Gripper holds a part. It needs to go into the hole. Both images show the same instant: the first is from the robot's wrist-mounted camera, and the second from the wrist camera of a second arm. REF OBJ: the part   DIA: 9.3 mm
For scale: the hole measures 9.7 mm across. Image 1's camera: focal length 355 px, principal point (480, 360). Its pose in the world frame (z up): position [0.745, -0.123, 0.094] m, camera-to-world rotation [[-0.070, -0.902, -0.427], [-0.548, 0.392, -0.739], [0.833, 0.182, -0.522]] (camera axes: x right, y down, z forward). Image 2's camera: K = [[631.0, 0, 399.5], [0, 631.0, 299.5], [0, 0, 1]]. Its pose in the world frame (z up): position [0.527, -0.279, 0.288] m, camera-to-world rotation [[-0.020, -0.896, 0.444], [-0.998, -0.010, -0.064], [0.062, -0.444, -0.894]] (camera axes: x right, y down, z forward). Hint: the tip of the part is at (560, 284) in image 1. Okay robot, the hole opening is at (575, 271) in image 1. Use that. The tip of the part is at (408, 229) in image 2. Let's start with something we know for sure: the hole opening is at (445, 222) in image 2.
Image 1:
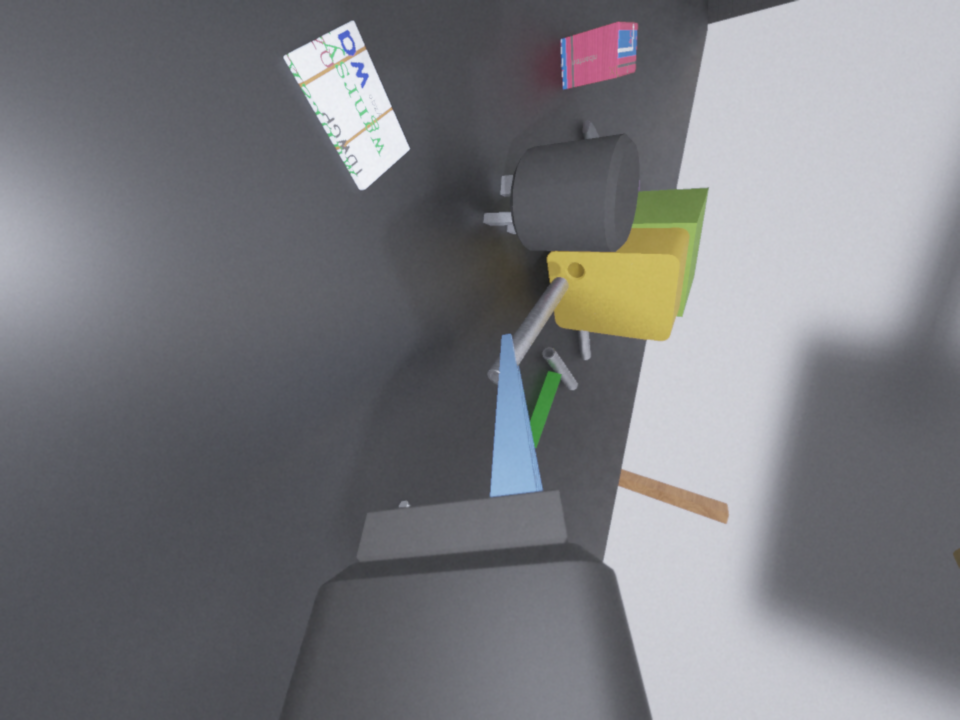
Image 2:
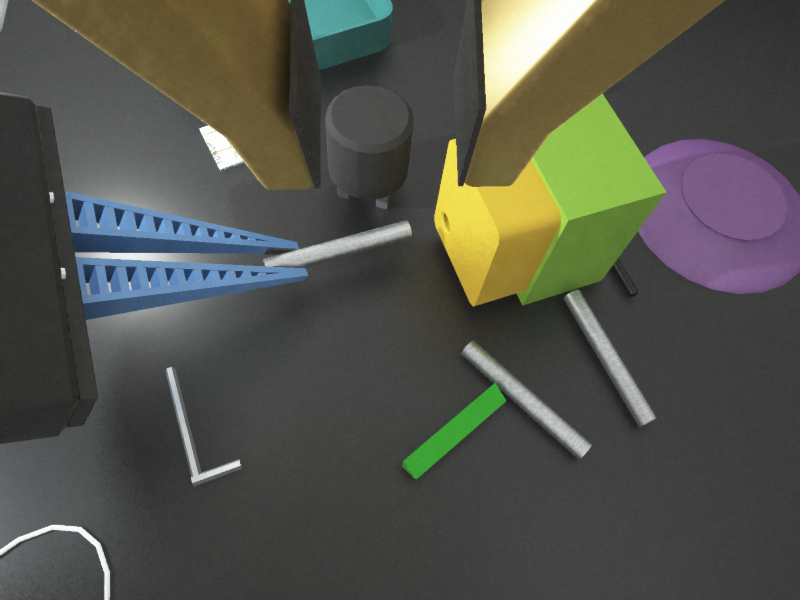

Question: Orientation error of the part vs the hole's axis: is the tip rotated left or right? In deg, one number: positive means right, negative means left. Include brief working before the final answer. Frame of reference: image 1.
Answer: Tip at (560, 284)
50 mm back along its center line: (519, 344)
If it were straight, that would be at (519, 344)
The difference has a component of 0.0 px right
At about 2.2 px/mm, that's 0.0 / 2.2 = 0.0 mm
Its rear end leans asin(0.0 / 50) = 0° that way
So: 0
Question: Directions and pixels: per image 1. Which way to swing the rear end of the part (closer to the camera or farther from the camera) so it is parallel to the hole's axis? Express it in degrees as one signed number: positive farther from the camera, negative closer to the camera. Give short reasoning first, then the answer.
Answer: Tip at (560, 284)
50 mm back along its center line: (519, 344)
If it were straight, that would be at (519, 344)
The difference has a component of 0.0 px closer to the camera
At about 1.41 px/mm, that's 0.0 / 1.41 = 0.0 mm
Its rear end leans asin(0.0 / 50) = 0° that way
So: 0
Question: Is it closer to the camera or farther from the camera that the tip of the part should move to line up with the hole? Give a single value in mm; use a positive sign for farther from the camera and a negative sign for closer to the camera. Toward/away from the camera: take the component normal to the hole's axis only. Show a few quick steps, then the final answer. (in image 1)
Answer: Image 1: tip at (560, 284), hole at (575, 271)
Image 2: tip at (408, 229), hole at (445, 222)
Let g be the gap along the axis, d the offset away from image 1's camera, and s the offset to the right in image 1
s ≈ -2.7 mm
In image 1 it looks 9.6 mm out along the axis: 0.59 g + 0.81 d + 0.01 s = 9.6
In image 2 it looks 18.4 mm out along the axis: 0.95 g + 0.02 d - 0.3 s = 18.4
Solving: g = 18.6 mm, d = -1.6 mm
So: +1.6
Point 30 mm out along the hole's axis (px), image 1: (555, 301)
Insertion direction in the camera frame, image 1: [0.50, -0.66, 0.56]
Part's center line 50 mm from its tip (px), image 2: (311, 255)
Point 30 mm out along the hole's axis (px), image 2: (388, 238)
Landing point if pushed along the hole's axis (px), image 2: (442, 219)
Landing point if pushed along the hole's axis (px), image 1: (572, 266)
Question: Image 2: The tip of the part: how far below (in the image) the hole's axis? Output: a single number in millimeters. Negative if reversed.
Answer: -1.8
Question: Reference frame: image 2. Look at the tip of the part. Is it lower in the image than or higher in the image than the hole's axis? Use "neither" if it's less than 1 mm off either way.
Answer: Higher
